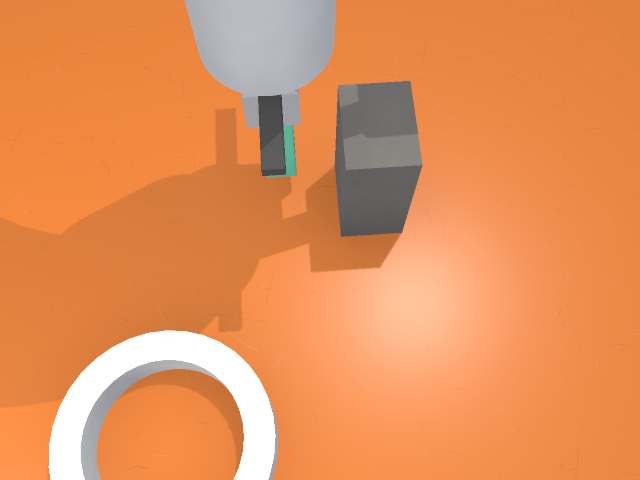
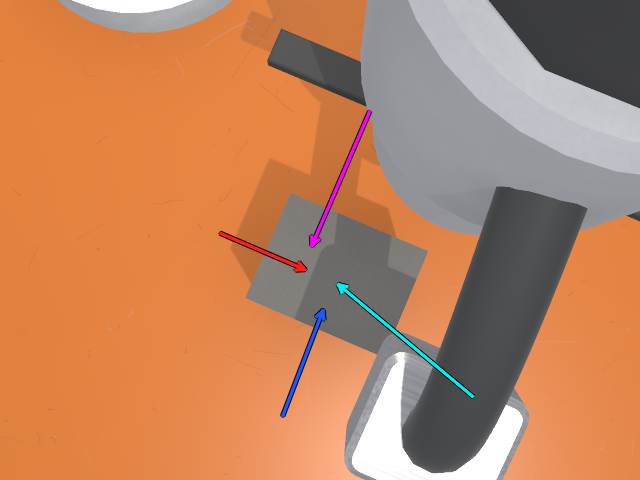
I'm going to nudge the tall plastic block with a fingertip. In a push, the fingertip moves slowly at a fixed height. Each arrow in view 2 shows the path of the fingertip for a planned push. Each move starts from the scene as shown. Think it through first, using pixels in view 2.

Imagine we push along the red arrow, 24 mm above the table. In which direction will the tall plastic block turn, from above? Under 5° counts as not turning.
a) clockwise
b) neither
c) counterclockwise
Center of mass: (335, 280)
Path: (220, 233) to (304, 269)
The line of the push goes through the center of mass.
That leaves almost no lever to turn it.
Answer: b

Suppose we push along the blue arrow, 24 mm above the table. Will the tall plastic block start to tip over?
Center of mass: (335, 280)
Path: (282, 415) to (323, 310)
The push is 24 mm up, and the edge of the base is 17 mm past the center of mass.
Tipping takes table friction over about 0.7, and most tables have less.
Answer: No
